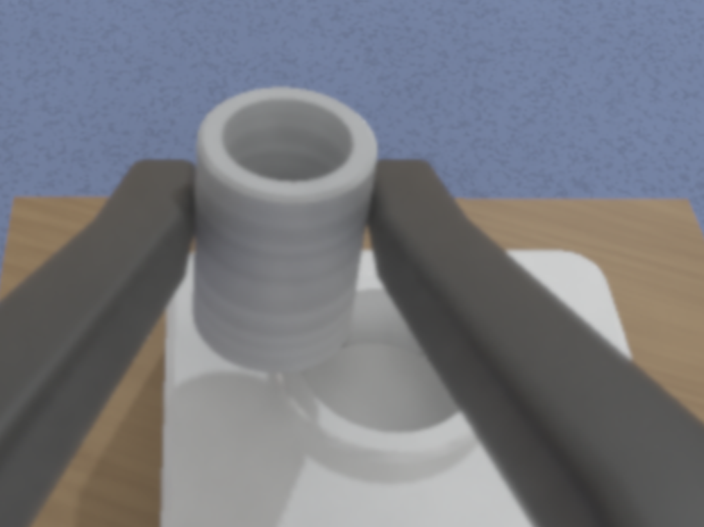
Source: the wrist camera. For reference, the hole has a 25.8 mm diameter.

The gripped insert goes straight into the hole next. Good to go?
Not yet. Swing the gripped insert's tail end 2.6° towards the camera, pivoting on its lower end. Move the gripped insert 0.017 m right. Then push it straight in.
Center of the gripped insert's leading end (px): (272, 310)
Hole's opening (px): (388, 356)
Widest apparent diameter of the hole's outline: 182 px
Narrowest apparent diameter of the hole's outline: 141 px
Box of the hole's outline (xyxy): [298, 288, 478, 432]
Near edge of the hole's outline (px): (382, 432)
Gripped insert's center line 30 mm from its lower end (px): (287, 144)
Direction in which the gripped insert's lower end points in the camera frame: [-0.07, 0.78, 0.62]
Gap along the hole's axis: 0.007 m
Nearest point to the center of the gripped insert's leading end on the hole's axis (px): (394, 325)
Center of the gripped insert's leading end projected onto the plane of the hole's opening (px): (269, 342)
